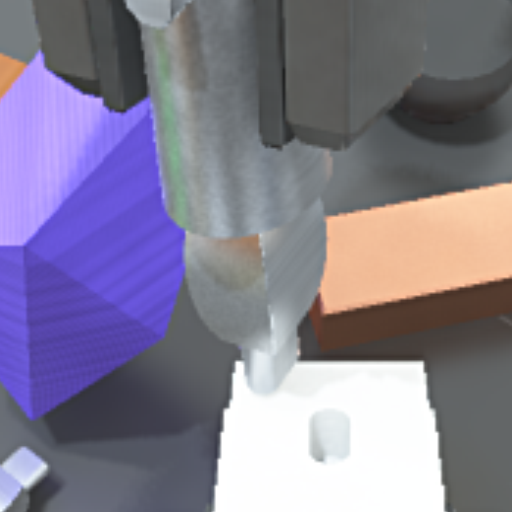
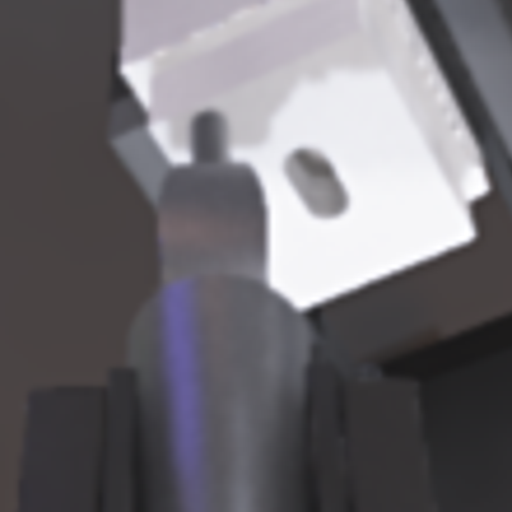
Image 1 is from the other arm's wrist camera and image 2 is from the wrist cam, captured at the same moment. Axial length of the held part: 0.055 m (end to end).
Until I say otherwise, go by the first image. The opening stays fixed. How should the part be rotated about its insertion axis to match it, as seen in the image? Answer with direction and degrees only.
counterclockwise 26.6 degrees

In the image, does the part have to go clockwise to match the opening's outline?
No.

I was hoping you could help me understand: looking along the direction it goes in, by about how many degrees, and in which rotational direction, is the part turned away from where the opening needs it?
26.6° clockwise

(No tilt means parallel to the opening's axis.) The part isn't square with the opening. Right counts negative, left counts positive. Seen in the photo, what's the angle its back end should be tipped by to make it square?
-3.5°

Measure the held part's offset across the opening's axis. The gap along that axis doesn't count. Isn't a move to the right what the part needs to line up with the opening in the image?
Yes

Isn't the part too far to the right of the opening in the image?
No

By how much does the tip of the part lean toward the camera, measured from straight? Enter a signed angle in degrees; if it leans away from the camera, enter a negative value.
-7.3°

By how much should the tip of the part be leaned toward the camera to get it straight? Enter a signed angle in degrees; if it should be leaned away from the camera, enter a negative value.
7.3°

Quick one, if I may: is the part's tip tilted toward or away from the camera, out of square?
Away

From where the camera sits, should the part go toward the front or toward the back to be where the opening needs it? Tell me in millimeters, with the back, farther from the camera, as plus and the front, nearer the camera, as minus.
-8 mm

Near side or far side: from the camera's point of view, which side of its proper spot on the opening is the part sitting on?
Far side

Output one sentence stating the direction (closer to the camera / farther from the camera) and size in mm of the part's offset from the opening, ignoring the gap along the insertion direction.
The part is 8 mm farther from the camera.
